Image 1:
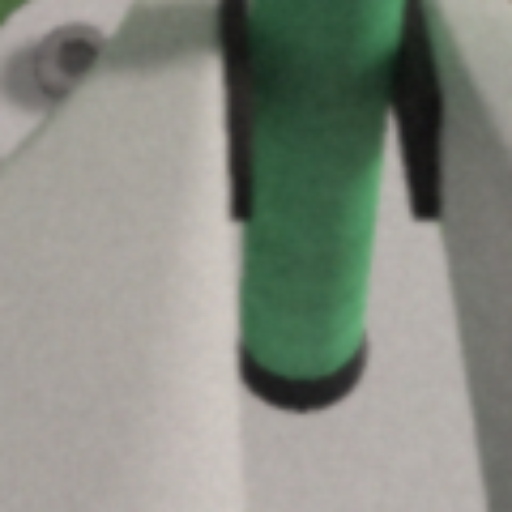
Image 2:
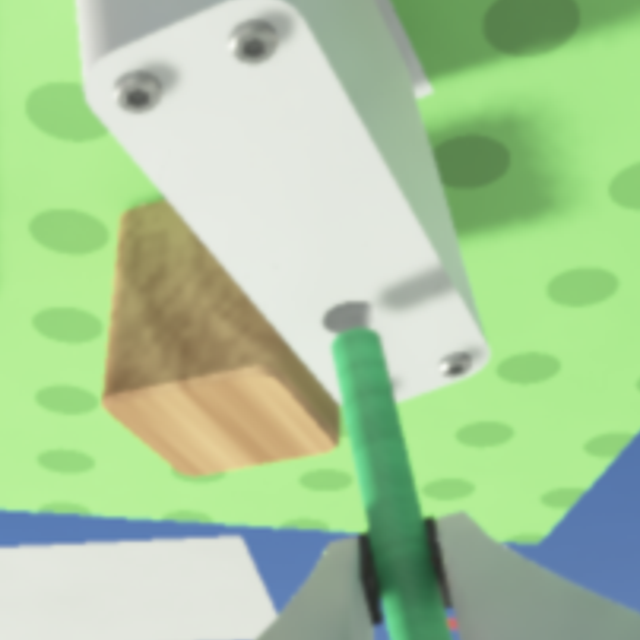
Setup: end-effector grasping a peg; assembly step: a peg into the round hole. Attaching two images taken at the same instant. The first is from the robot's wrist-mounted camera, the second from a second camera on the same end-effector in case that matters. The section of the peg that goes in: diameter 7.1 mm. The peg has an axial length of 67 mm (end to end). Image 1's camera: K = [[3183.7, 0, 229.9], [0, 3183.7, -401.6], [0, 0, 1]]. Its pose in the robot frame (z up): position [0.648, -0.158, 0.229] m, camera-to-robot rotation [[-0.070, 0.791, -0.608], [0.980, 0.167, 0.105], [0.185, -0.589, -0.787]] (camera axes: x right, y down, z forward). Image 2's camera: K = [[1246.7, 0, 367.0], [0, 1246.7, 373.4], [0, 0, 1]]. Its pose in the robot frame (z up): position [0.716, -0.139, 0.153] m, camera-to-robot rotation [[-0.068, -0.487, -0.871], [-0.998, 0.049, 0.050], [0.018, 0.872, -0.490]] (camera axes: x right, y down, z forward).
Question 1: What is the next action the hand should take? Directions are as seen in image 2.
It's lined up and straight, so guide it straight in.
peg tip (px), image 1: [301, 318]
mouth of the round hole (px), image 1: [300, 346]
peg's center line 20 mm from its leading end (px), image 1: [312, 167]
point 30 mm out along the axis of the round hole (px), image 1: [317, 119]
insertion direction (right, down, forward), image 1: [-0.01, 0.57, 0.82]
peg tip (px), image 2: [355, 343]
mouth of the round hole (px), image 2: [349, 317]
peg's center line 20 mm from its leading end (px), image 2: [384, 471]
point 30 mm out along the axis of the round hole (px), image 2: [392, 510]
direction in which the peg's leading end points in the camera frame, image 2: [-0.19, -0.82, 0.53]
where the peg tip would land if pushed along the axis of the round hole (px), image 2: [350, 317]
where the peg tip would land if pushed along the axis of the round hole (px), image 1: [299, 347]
